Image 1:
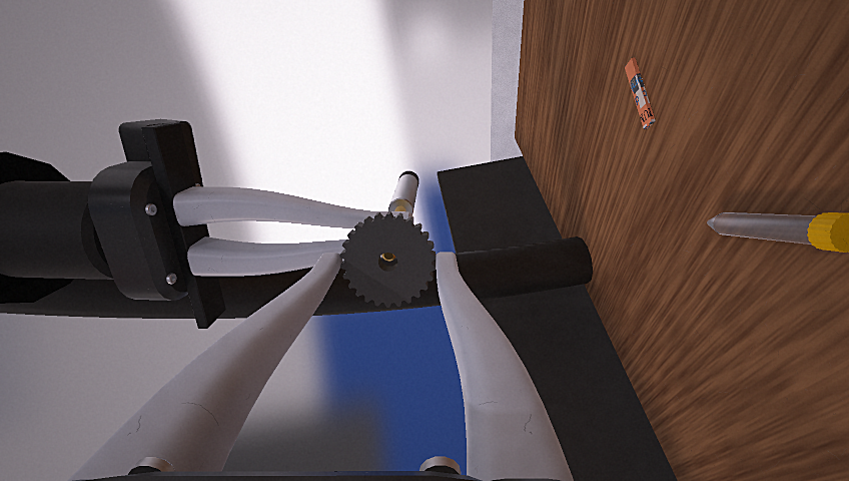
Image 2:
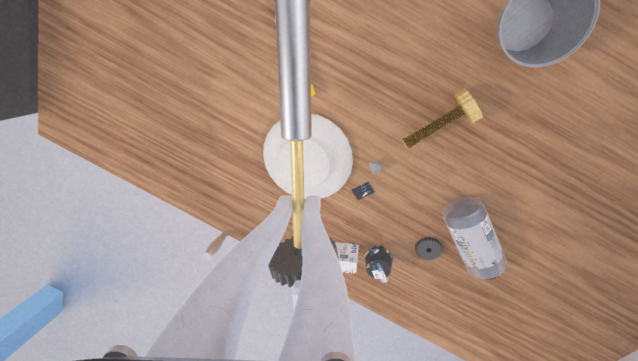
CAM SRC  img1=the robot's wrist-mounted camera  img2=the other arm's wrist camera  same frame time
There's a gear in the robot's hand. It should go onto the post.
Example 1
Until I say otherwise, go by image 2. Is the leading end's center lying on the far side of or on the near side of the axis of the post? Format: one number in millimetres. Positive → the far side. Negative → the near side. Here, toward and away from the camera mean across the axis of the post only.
0.8
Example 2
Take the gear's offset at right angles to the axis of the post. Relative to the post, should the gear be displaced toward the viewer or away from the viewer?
Toward the viewer
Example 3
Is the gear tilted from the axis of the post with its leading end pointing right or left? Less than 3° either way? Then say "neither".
Left
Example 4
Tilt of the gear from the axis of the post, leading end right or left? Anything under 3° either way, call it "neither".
Left
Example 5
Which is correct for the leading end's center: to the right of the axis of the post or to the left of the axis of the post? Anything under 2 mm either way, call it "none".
none
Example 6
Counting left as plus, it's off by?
-1.0 mm
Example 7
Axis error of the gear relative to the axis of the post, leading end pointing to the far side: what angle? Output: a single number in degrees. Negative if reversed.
0
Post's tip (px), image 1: [388, 255]
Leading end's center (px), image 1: [389, 257]
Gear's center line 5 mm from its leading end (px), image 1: [388, 260]
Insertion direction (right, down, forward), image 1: [0.03, -0.39, 0.92]
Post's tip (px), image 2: [299, 246]
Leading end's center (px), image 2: [301, 251]
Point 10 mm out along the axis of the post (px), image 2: [300, 262]
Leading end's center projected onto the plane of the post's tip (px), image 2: [301, 245]
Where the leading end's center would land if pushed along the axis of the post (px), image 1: [390, 253]
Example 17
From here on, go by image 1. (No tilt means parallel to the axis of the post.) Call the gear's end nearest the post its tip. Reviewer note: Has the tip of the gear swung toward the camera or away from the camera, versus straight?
The tip has swung 11° away from the camera.
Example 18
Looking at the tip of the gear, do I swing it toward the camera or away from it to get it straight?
Toward
